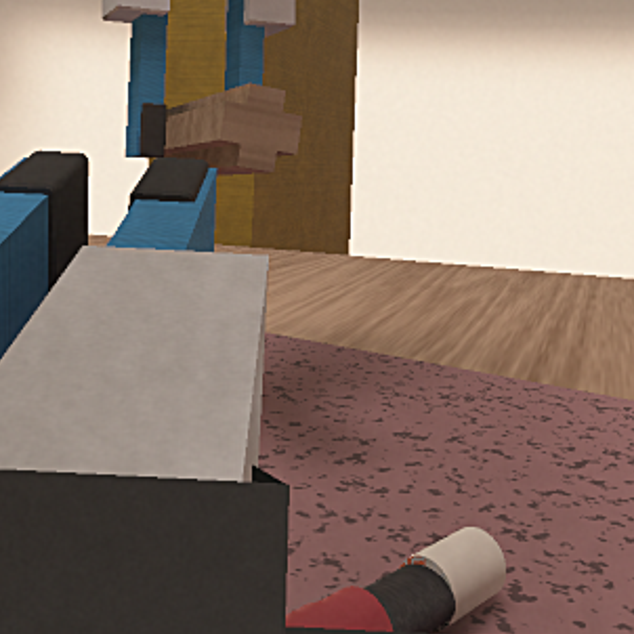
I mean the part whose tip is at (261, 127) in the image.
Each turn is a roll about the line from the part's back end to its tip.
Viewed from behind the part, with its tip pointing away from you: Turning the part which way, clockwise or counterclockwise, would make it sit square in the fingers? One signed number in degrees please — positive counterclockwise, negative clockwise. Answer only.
-8
